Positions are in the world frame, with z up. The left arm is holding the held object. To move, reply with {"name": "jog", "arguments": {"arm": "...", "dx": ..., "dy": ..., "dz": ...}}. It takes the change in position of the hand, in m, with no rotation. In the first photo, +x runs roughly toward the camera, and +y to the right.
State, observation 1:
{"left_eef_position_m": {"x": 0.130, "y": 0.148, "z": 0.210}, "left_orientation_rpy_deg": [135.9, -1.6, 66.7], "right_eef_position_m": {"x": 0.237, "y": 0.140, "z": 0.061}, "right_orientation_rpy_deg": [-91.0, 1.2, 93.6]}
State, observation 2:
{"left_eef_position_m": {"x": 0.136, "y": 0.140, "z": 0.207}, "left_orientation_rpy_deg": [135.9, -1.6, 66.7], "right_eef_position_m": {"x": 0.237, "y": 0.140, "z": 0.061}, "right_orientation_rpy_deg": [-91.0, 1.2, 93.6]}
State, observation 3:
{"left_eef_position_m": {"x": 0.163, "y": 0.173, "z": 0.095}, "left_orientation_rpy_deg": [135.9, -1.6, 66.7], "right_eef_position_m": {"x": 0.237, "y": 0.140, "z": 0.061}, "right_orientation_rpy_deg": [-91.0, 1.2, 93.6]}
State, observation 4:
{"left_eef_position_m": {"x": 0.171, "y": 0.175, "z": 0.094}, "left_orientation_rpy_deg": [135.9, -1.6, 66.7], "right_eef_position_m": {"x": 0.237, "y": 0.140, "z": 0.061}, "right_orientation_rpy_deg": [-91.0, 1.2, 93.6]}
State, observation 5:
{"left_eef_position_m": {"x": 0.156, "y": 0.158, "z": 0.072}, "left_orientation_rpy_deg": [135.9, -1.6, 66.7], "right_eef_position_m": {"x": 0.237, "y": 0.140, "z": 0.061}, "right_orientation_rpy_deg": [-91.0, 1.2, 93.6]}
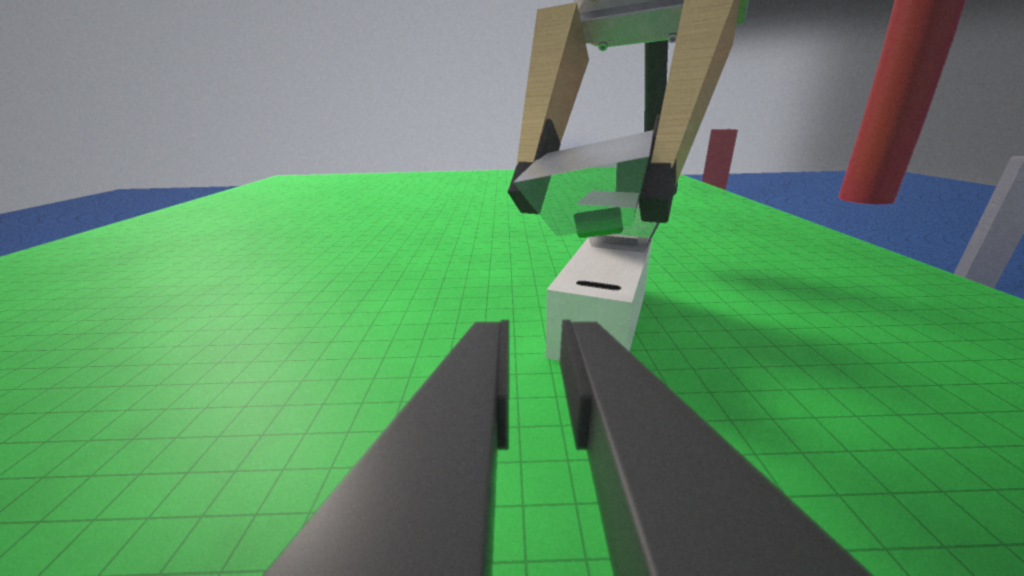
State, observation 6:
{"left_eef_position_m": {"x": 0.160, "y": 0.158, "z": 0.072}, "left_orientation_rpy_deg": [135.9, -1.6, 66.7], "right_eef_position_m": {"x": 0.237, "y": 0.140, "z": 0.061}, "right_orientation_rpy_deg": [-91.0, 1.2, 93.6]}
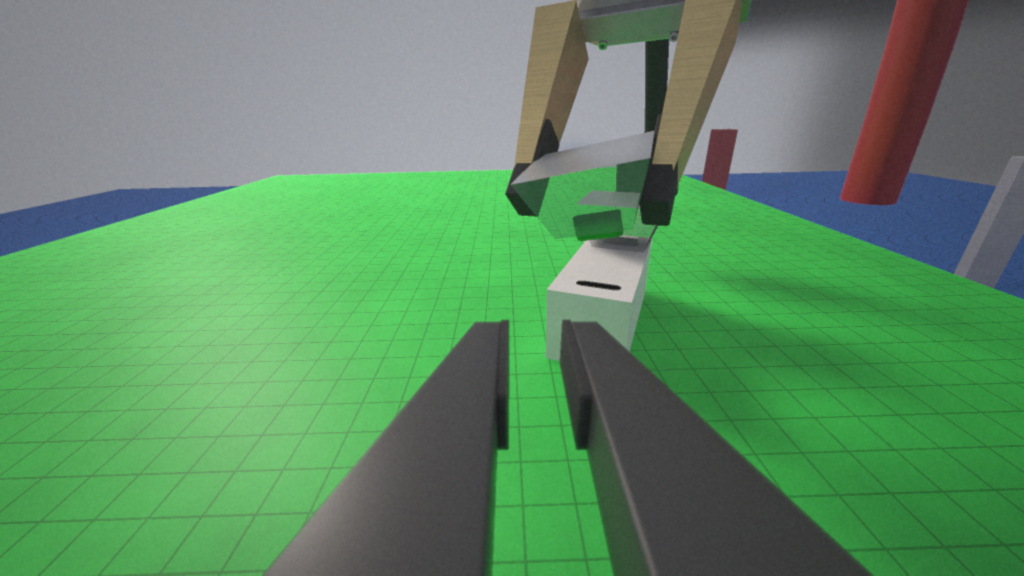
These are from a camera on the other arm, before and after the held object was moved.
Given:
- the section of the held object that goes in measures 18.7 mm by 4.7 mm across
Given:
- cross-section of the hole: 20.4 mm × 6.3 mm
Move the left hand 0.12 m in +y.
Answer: {"name": "jog", "arguments": {"arm": "left", "dx": 0.000, "dy": 0.120, "dz": 0.000}}
